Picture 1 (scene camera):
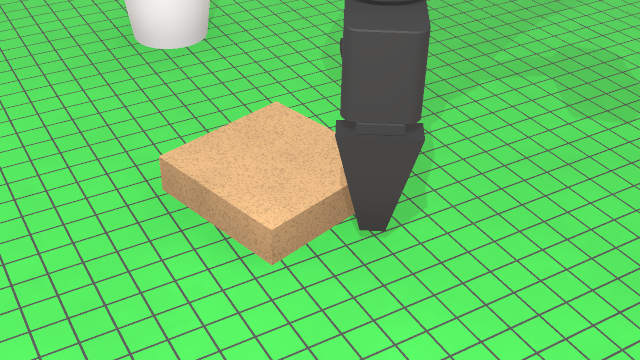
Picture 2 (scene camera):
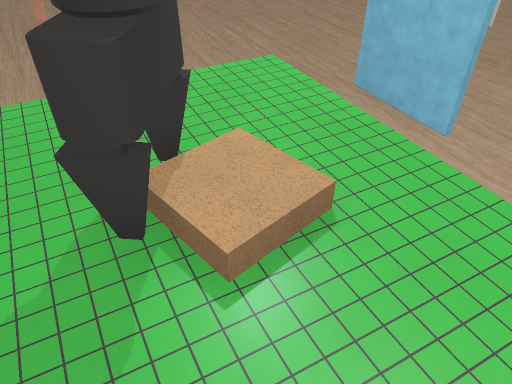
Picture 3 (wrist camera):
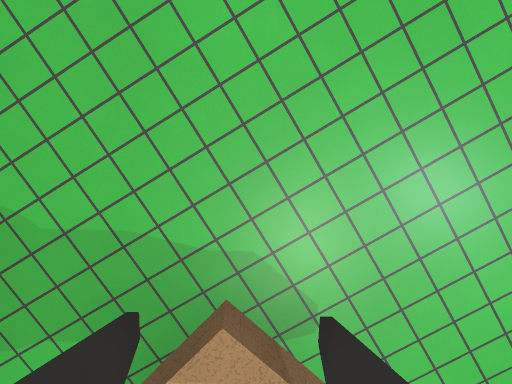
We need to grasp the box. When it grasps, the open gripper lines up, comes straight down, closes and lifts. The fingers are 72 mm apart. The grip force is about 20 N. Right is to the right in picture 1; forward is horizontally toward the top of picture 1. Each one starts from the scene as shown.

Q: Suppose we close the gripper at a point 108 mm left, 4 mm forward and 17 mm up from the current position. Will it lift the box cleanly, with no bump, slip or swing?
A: No

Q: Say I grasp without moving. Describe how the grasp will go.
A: It slips out as the fingers close.

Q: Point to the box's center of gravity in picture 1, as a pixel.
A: (274, 175)

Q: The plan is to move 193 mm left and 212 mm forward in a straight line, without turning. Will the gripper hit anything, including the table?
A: Yes.
